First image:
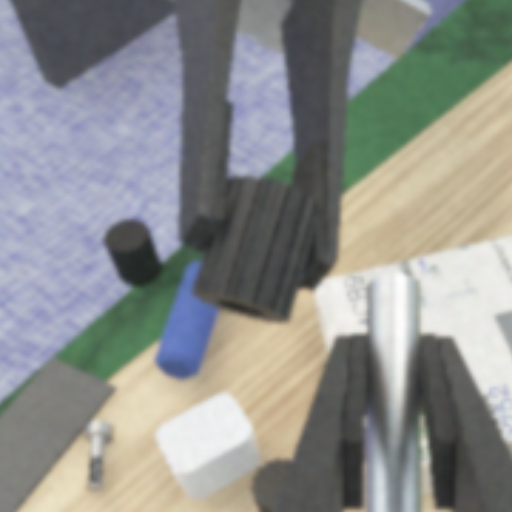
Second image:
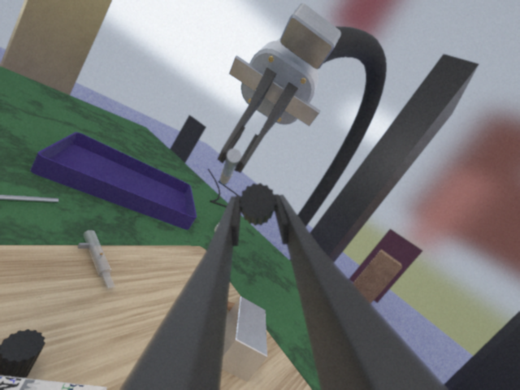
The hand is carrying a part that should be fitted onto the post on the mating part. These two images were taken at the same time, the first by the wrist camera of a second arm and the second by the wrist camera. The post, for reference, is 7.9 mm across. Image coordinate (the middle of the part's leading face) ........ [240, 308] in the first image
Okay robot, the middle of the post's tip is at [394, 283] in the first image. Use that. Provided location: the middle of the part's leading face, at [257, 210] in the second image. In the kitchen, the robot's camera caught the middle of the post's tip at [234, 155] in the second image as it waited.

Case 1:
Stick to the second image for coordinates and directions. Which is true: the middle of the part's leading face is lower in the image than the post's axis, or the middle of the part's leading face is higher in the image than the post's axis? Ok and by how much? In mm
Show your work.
Leading end at [257, 210], post at [234, 155]
Gap along the axis ≈ 2.5 mm
Pushed straight on, it lands at [256, 210]
Its miss has a component of 54.0 px down in the image
Scale that way ≈ 1.77 px/mm
Offset = 54.0 / 1.77 = 30.5 mm
So: Lower, 30.5 mm
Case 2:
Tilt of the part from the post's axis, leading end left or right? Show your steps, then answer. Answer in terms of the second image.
Leading end at [257, 210]
20 mm back along its center line: [257, 201]
If it were straight, that would be at [265, 209]
The difference has a component of 7.1 px left
At about 2.07 px/mm, that's 7.1 / 2.07 = 3.4 mm
Its back end leans asin(3.4 / 20) = 10° that way, so its leading end points right
So: Right
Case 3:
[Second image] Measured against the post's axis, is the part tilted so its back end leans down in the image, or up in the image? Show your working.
Leading end at [257, 210]
20 mm back along its center line: [257, 201]
If it were straight, that would be at [265, 209]
The difference has a component of 8.6 px up in the image
At about 2.12 px/mm, that's 8.6 / 2.12 = 4.1 mm
Its back end leans asin(4.1 / 20) = 12° that way, so its leading end points down in the image
So: Up
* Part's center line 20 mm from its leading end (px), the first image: [273, 201]
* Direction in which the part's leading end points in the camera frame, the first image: [-0.25, 0.95, -0.20]
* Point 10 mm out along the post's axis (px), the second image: [235, 151]
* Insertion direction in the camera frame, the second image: [-0.20, 0.07, 0.98]
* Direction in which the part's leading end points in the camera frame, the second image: [-0.02, 0.27, 0.96]
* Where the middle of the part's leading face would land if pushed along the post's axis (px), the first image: [240, 321]
